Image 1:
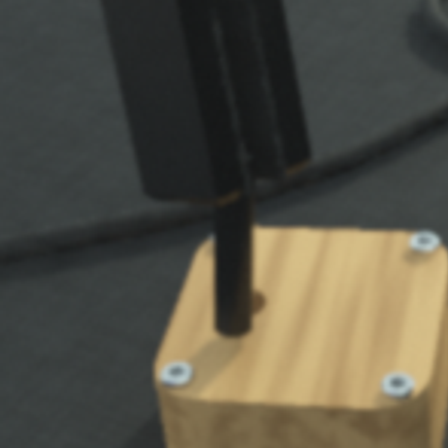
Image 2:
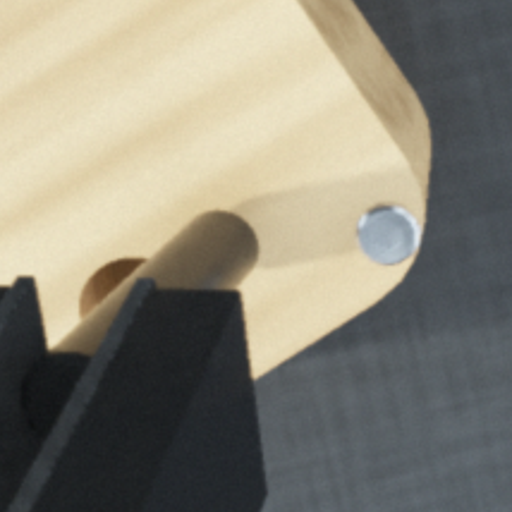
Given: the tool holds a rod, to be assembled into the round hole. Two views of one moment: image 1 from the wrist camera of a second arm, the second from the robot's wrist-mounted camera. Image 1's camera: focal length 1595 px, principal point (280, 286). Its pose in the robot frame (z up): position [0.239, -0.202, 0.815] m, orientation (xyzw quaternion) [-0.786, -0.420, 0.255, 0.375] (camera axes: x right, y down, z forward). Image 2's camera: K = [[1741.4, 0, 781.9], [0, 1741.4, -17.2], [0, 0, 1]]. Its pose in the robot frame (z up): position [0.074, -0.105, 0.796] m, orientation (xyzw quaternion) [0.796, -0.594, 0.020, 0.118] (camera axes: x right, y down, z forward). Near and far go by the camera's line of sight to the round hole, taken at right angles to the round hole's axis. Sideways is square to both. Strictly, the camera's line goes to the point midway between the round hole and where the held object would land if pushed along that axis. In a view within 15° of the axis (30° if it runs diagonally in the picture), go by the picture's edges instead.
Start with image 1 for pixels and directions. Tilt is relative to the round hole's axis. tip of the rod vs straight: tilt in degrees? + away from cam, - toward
-6°

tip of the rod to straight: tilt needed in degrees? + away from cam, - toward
+6°

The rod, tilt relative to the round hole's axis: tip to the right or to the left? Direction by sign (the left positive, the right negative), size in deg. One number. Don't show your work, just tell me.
7

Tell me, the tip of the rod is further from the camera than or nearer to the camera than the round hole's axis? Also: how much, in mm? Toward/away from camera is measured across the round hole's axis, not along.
Nearer, 10.6 mm
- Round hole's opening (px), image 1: (240, 303)
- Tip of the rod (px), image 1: (233, 330)
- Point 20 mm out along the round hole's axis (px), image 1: (230, 220)
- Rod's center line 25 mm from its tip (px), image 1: (234, 215)
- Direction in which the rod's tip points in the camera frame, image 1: [-0.02, 0.87, 0.49]
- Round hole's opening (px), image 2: (133, 307)
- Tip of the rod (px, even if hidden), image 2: (221, 245)
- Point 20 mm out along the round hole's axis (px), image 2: (90, 386)
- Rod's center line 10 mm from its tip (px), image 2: (188, 279)
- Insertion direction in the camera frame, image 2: [-0.17, -0.16, 0.97]
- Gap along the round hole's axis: 1.6 mm
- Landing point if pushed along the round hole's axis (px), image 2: (223, 240)
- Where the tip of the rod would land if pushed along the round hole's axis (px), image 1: (234, 336)

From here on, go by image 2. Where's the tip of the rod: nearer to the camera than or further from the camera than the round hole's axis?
Nearer

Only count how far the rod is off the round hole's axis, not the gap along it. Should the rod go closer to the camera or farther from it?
Farther
